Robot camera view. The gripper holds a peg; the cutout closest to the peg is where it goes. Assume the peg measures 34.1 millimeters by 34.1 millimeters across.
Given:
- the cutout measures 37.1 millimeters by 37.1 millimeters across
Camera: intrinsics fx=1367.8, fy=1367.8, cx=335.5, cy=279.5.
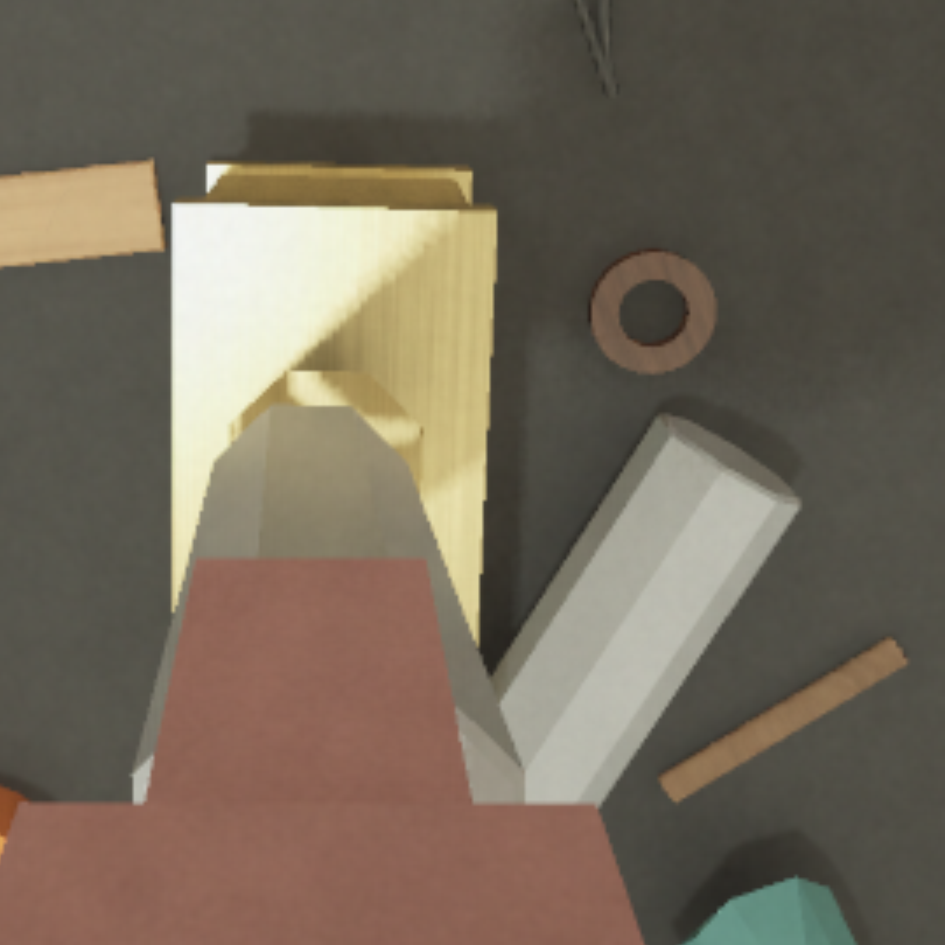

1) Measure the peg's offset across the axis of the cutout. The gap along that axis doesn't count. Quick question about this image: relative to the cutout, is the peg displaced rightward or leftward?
It's displaced leftward.
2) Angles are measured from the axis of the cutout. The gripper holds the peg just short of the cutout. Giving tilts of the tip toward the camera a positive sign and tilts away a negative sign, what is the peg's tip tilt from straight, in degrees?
-7°
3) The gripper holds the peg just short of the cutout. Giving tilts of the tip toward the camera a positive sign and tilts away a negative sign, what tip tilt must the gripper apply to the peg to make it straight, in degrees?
+7°
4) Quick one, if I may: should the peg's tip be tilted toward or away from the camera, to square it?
Toward
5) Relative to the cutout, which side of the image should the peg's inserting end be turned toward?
Right
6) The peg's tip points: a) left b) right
a
